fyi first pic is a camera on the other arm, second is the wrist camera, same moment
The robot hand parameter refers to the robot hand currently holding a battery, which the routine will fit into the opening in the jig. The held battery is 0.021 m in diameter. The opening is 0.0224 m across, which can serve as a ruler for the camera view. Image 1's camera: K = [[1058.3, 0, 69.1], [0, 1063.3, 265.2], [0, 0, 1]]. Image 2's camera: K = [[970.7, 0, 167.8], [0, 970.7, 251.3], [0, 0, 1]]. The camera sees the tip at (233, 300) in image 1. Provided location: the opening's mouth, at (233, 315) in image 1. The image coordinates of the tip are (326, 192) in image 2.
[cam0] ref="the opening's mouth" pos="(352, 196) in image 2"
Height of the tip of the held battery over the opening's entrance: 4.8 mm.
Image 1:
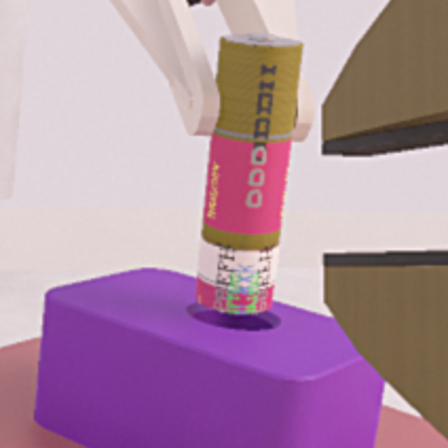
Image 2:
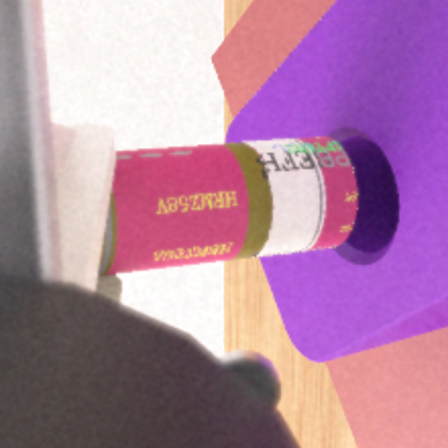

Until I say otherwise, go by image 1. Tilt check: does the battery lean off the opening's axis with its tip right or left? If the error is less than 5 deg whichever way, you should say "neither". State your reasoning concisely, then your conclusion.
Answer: Tip at (233, 300)
50 mm back along its center line: (253, 118)
If it were straight, that would be at (258, 116)
The difference has a component of 4.6 px left
At about 3.91 px/mm, that's 4.6 / 3.91 = 1.2 mm
Its rear end leans asin(1.2 / 50) = 1° that way, so its tip points right
Answer: neither
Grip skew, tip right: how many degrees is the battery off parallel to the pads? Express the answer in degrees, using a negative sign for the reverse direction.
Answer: 3
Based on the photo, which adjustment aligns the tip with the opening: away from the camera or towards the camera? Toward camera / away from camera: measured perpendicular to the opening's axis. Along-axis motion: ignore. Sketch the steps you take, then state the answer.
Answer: Image 1: tip at (233, 300), opening at (233, 315)
Image 2: tip at (326, 192), opening at (352, 196)
Let g be the gap along the axis, d the offset away from image 1's camera, and s the offset to the right in image 1
s ≈ -0.6 mm
In image 1 it looks 4.0 mm out along the axis: 0.96 g + 0.28 d = 4.0
In image 2 it looks 4.5 mm out along the axis: 0.79 g - 0.45 d + 0.4 s = 4.5
Solving: g = 4.8 mm, d = -2.1 mm
Answer: Away
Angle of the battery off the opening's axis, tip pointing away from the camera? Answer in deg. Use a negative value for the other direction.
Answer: 5
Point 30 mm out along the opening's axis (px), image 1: (247, 208)
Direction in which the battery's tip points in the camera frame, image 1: [-0.05, 0.94, 0.34]
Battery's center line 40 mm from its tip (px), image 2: (128, 211)
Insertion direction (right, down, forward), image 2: [0.88, -0.18, 0.44]
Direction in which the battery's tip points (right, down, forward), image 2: [0.91, -0.11, 0.39]
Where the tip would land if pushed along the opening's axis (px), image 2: (347, 188)
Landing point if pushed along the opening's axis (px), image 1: (231, 317)
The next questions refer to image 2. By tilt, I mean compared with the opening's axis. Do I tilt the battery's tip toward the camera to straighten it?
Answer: No.
